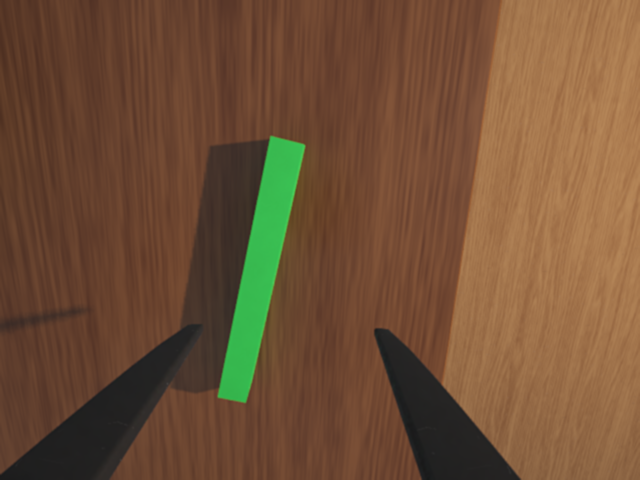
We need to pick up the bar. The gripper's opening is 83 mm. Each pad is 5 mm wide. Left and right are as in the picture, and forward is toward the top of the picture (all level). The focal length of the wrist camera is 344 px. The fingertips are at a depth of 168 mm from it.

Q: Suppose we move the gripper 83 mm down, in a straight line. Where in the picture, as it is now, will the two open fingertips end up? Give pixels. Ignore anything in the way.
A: (239, 272) and (354, 275)

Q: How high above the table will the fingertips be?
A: 37 mm

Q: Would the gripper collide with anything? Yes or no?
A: No

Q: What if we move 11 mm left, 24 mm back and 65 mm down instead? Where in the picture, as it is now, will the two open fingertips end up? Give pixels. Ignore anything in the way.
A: (220, 314) and (341, 317)

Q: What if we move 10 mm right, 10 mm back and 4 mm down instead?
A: (228, 342) and (392, 346)

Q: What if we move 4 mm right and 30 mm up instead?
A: (189, 364) and (396, 368)

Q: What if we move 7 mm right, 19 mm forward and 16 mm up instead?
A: (203, 306) and (397, 311)

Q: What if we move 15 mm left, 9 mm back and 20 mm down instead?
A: (189, 325) and (340, 328)

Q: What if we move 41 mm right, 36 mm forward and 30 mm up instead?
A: (279, 278) and (496, 283)

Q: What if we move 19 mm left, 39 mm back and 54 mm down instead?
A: (205, 342) and (330, 344)
